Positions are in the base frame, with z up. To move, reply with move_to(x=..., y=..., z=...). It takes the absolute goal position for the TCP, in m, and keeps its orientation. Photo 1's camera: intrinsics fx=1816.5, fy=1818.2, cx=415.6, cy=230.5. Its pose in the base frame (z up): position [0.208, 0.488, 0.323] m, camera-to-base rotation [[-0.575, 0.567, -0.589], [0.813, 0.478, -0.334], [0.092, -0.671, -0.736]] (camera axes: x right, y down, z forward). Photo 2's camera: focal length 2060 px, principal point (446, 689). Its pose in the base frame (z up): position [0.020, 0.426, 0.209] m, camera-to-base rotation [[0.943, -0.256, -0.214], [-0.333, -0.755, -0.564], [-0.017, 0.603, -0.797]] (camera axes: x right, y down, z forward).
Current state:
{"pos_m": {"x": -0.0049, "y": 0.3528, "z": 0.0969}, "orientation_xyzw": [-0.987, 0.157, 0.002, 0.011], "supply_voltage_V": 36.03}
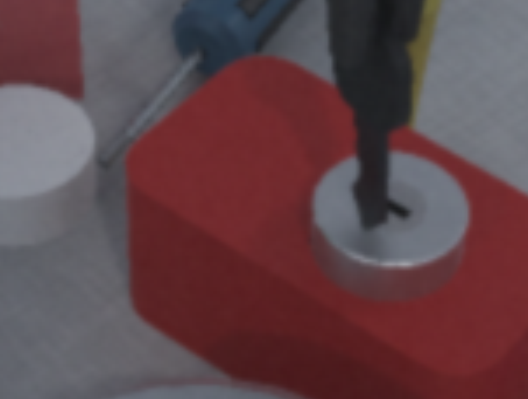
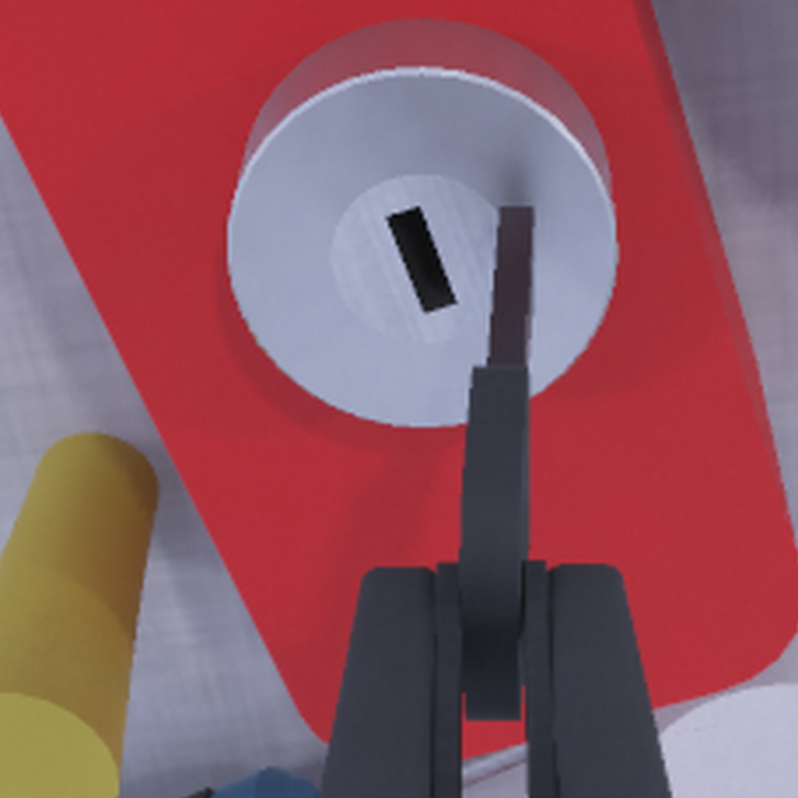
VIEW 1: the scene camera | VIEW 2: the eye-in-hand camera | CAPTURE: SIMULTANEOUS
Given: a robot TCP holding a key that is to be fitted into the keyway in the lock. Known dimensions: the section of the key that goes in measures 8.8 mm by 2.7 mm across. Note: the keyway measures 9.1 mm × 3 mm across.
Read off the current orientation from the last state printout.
[-0.987, 0.157, 0.002, 0.011]
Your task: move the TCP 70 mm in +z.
move_to(x=-0.0049, y=0.3528, z=0.1669)
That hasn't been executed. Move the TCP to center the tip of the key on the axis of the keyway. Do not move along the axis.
move_to(x=-0.0132, y=0.3524, z=0.0969)
